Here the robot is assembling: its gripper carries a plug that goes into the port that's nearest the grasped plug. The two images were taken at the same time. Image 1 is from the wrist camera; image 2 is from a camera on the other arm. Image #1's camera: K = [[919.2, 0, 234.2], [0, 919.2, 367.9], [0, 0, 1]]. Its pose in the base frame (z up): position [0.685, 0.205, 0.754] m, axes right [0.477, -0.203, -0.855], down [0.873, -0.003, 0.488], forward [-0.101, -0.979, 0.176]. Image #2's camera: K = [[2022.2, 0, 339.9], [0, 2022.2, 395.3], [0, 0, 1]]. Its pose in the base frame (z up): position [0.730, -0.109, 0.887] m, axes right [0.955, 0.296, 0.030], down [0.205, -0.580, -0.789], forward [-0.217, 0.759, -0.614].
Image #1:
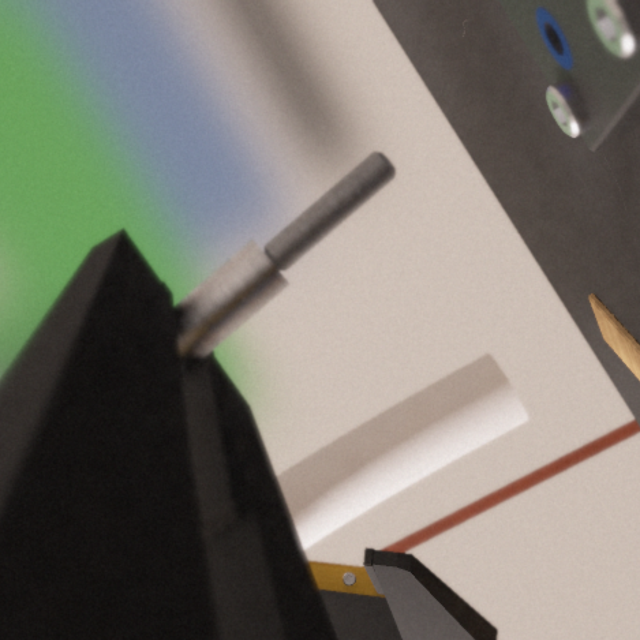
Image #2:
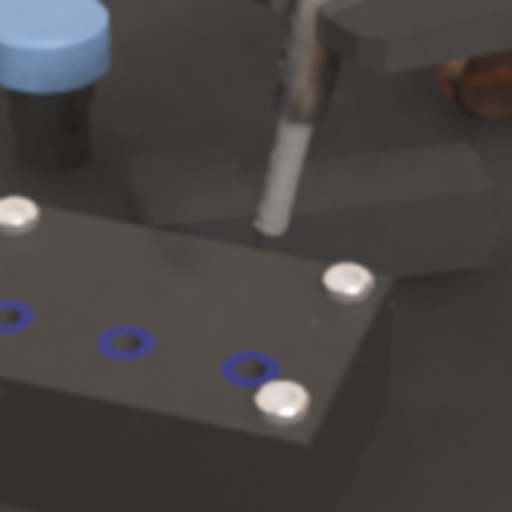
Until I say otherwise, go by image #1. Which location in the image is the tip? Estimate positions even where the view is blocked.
(388,161)
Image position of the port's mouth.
(554,38)
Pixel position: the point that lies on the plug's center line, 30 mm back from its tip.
(195,326)
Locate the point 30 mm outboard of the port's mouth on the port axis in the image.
(324,176)
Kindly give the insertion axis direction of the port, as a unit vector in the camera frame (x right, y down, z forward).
[0.86, -0.49, -0.18]
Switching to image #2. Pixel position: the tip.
(269,229)
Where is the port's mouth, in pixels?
(250,369)
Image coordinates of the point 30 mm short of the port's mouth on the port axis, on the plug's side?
(250,178)
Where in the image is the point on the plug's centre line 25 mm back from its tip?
(311,59)
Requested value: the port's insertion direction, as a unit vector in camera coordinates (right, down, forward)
[-0.03, 0.79, 0.61]
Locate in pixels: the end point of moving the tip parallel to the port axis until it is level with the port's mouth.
(268,371)
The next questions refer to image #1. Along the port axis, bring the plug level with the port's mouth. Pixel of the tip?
(565,55)
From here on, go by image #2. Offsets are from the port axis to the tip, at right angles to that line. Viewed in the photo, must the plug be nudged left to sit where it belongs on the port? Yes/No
Yes
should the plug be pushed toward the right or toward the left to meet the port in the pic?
toward the left
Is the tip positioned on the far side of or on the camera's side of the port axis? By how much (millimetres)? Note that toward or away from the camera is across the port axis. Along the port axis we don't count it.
Camera's side, 0.5 mm
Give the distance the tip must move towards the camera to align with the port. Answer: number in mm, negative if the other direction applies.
-0.5
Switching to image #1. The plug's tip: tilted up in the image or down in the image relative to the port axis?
Up
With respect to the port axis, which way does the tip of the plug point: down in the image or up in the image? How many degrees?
Up, 10°
